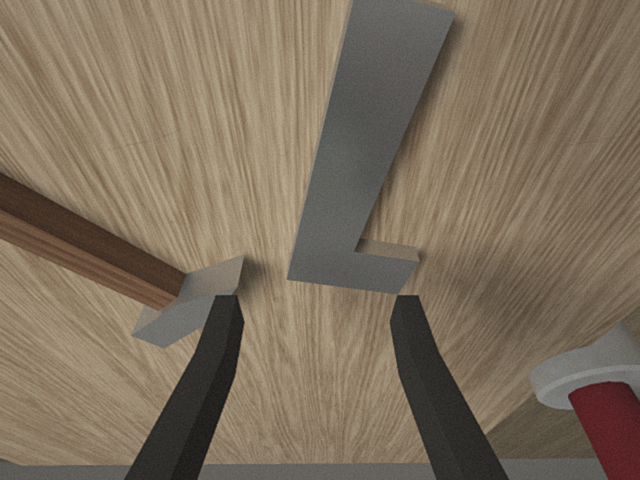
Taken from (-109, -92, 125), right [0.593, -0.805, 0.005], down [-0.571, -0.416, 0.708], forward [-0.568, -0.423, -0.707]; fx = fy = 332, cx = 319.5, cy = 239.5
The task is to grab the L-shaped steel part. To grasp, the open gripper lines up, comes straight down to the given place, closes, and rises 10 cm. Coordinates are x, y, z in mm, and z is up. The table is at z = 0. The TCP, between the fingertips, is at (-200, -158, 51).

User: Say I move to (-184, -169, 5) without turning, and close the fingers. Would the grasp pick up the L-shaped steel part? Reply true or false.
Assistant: true

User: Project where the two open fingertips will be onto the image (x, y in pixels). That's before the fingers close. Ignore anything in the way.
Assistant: (293, 218) and (417, 219)

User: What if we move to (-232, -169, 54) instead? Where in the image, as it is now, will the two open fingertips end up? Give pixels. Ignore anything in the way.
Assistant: (231, 353) and (362, 352)

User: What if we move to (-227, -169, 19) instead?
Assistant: (248, 286) and (362, 286)

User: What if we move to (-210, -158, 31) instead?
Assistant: (238, 280) and (369, 280)

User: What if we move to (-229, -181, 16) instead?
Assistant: (265, 291) and (375, 291)
